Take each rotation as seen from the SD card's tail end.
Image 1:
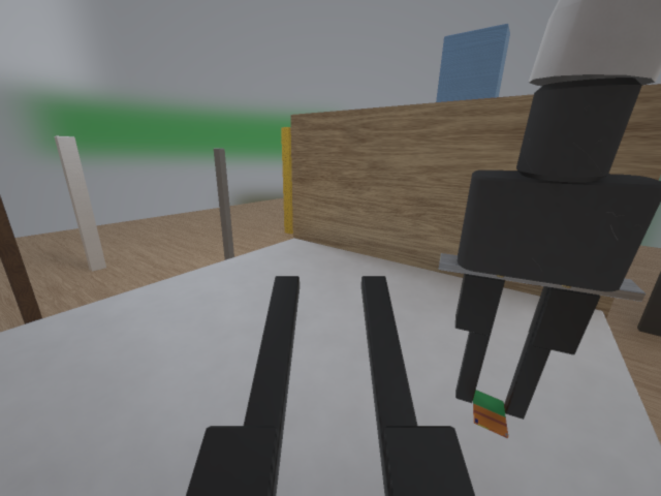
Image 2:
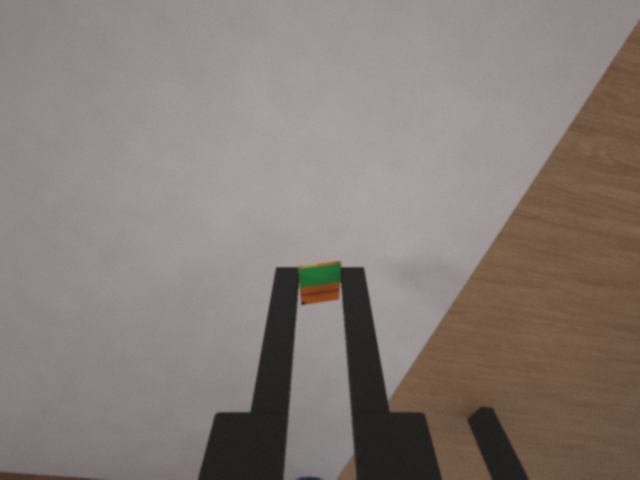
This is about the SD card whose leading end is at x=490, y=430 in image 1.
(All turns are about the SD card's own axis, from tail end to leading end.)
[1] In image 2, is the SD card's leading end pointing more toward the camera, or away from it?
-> away

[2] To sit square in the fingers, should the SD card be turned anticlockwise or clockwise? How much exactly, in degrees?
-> 10 deg clockwise
